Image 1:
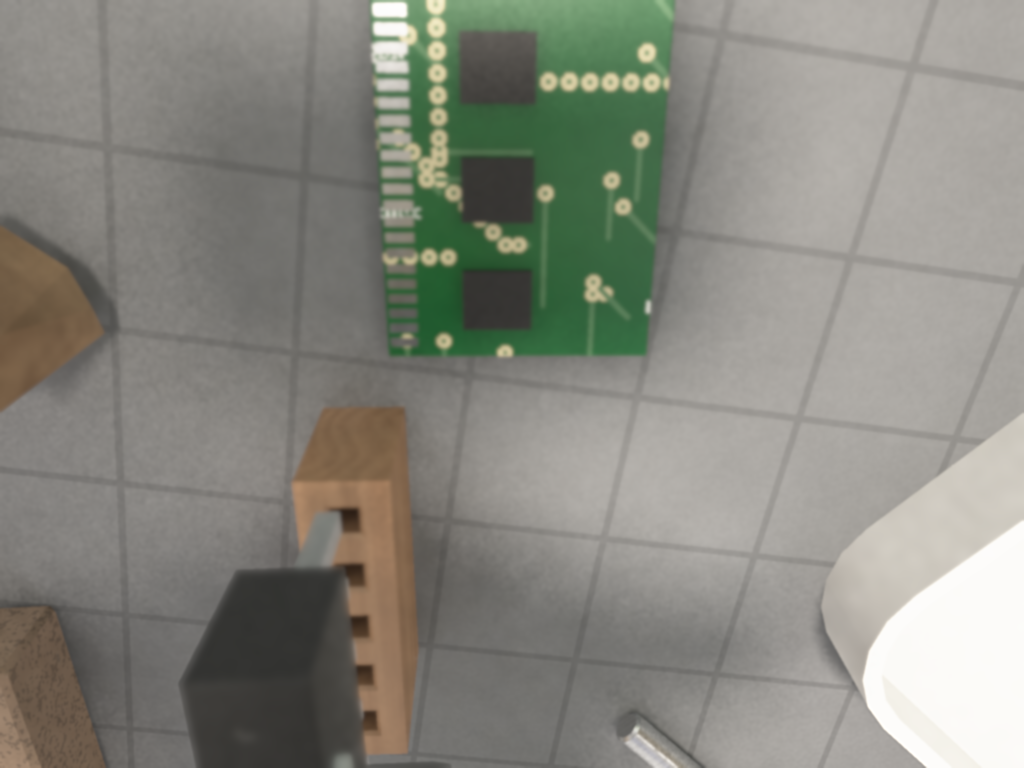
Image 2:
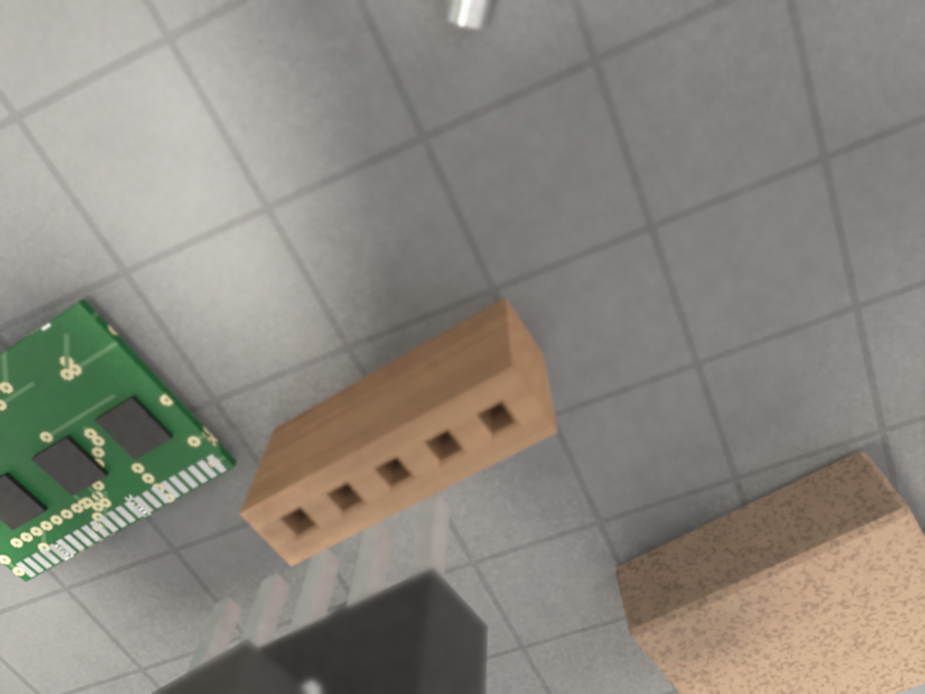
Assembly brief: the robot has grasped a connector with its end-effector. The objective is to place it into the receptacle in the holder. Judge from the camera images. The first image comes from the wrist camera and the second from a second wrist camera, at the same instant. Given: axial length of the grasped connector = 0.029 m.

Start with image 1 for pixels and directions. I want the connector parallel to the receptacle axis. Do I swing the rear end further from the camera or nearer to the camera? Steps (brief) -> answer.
Leading end at (344, 649)
10 mm back along its center line: (327, 715)
If it were straight, that would be at (328, 719)
The difference has a component of 3.8 px nearer to the camera
At about 7.62 px/mm, that's 3.8 / 7.62 = 0.5 mm
Its rear end leans asin(0.5 / 10) = 3° that way, so its leading end points further from the camera
So: Further
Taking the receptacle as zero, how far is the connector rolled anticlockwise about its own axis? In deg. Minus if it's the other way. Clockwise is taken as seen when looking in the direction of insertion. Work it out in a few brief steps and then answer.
Across its leading end, its midline runs from (333, 650) to (355, 649)
Matched to the receptacle, that would run from (333, 649) to (355, 649)
So it's rolled about 2° anticlockwise
So: 2
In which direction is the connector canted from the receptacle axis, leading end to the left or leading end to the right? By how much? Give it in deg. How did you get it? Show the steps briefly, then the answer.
Leading end at (344, 649)
10 mm back along its center line: (327, 715)
If it were straight, that would be at (328, 719)
The difference has a component of 1.5 px to the left
At about 10.19 px/mm, that's 1.5 / 10.19 = 0.1 mm
Its rear end leans asin(0.1 / 10) = 1° that way, so its leading end points to the right
So: Right, 1°
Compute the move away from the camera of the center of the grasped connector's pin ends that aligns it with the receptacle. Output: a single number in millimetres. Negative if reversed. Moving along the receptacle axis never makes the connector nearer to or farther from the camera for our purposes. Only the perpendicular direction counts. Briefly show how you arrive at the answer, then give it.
Image 1: leading end at (344, 649), receptacle at (354, 629)
Image 2: leading end at (326, 558), receptacle at (392, 474)
Let g be the gap along the axis, d the offset away from image 1's camera, and s the offset to the right in image 1
s ≈ -0.7 mm
In image 1 it looks 2.3 mm out along the axis: 0.65 g + 0.76 d = 2.3
In image 2 it looks 10.8 mm out along the axis: 0.62 g - 0.36 d - 0.7 s = 10.8
Solving: g = 12.3 mm, d = -7.5 mm
So: 7.5
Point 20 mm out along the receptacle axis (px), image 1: (326, 756)
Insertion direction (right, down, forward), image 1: [-0.03, -0.40, 0.92]
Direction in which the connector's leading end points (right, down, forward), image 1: [-0.03, -0.35, 0.94]
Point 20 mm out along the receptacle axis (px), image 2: (376, 589)
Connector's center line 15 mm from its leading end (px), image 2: (295, 667)
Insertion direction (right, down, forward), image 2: [0.01, -0.47, 0.88]
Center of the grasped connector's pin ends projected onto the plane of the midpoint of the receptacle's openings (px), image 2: (341, 492)
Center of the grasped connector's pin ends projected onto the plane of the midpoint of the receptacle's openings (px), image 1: (359, 580)
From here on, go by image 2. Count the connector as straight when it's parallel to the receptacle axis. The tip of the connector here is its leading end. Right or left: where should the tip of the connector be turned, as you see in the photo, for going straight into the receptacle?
left
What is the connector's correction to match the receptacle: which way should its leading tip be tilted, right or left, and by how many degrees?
Left, 2 degrees
